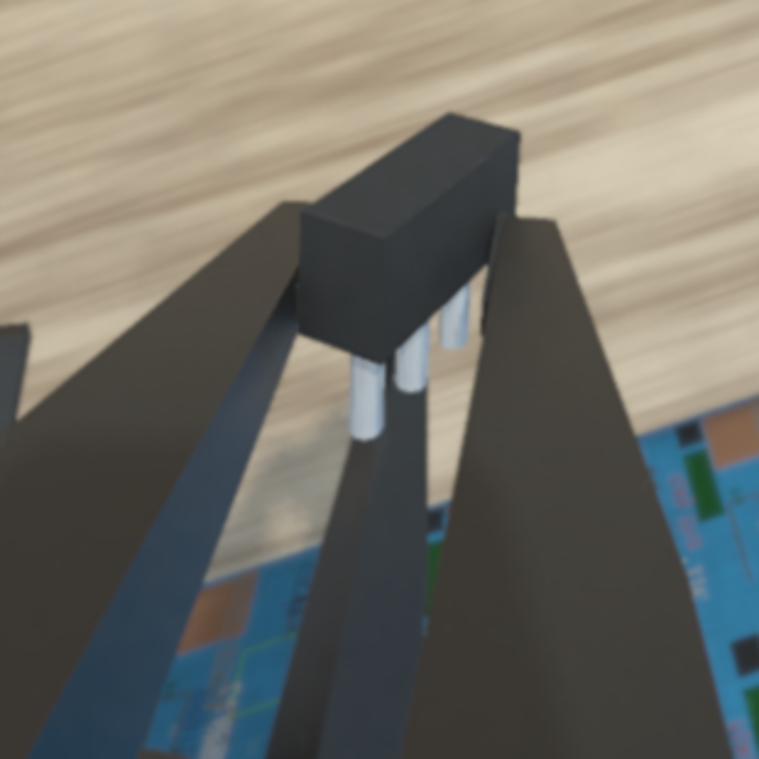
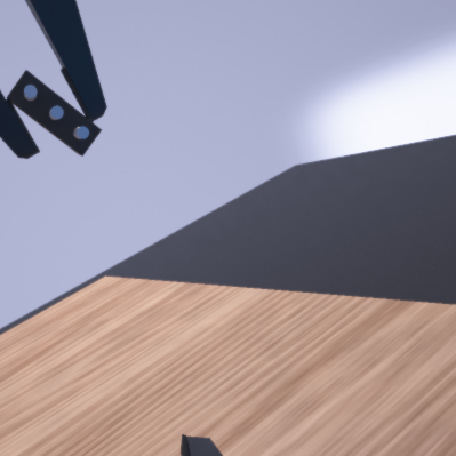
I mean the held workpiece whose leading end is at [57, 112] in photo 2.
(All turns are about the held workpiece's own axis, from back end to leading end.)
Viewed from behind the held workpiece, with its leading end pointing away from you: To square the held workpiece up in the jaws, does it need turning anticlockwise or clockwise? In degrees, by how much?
Anticlockwise, 24°
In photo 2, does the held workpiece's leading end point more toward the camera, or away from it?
Toward
